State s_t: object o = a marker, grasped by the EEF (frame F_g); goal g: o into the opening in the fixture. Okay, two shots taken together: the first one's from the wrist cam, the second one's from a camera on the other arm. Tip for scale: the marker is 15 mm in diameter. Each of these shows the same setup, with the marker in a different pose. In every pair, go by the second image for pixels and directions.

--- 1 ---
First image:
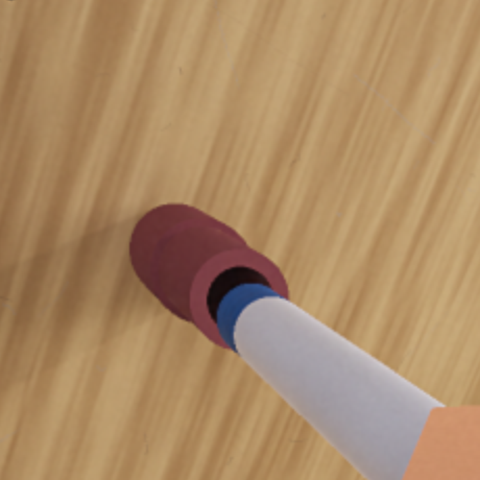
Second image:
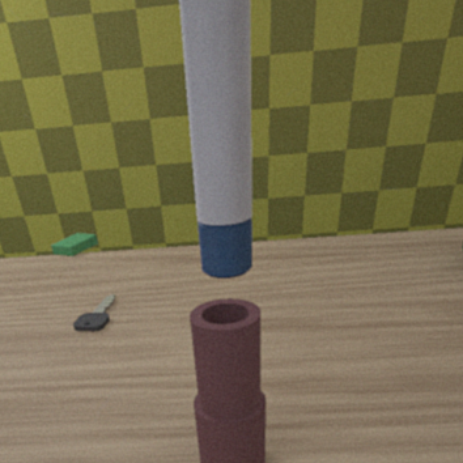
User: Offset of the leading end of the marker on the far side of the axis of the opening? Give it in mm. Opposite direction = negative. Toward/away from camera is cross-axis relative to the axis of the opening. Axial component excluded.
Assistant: -2
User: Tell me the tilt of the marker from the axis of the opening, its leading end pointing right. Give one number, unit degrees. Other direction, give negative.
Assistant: 0.0
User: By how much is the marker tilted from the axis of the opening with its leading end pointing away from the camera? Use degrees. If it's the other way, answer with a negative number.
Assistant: +0.2
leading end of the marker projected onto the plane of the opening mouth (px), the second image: (229,315)
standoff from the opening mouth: 14 mm

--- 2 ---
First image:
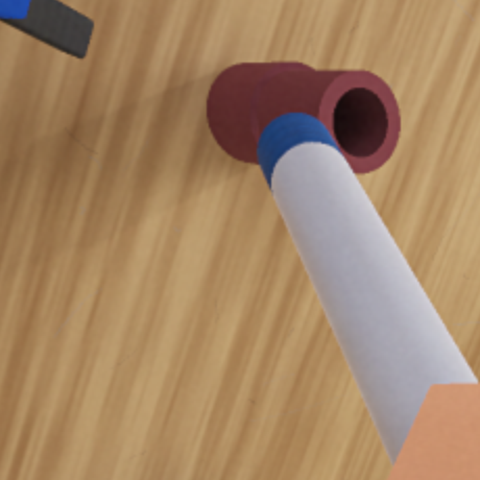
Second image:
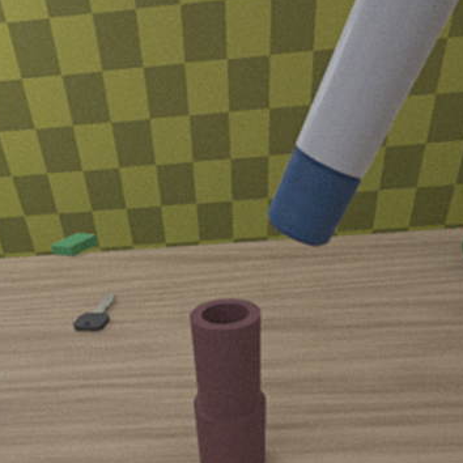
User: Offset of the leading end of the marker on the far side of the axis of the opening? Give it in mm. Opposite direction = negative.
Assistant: -28
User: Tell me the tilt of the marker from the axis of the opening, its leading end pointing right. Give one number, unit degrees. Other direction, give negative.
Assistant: -23.8
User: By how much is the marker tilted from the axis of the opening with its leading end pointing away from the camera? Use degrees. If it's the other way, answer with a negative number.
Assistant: +3.3
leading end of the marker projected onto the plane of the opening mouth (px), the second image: (289,356)
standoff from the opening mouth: 31 mm
